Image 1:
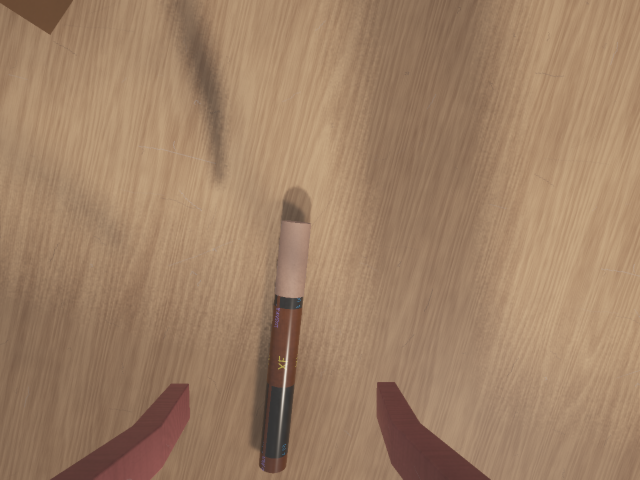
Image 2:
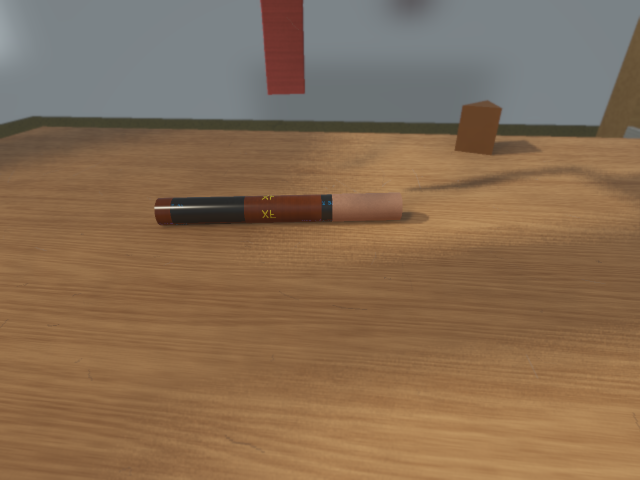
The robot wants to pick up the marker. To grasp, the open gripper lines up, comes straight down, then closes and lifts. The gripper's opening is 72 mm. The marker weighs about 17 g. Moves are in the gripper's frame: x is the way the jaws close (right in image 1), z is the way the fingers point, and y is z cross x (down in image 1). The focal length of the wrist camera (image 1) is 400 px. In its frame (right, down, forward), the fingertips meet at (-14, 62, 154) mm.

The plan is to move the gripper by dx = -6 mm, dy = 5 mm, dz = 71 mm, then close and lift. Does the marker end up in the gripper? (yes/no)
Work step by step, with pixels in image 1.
Open fingertips: (217, 346) and (345, 345)
Their height above the table: 7 mm
Way in: clear.
The fingers overlap it by 9 mm from their tips.
Width at the pads: 16 mm
Once gripped, the pads press on it head-on.
Weight: about 17 g
Center of mass: (284, 345), 1 mm horizontally from the middle of where it's gripped
The pads can hold that.
Answer: yes

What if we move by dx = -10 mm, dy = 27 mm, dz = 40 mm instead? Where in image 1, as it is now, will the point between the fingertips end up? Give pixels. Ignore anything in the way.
(269, 413)

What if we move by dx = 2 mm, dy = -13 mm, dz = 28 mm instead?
(290, 342)

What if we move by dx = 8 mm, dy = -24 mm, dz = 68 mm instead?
(306, 296)

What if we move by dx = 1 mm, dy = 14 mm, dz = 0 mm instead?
(287, 433)
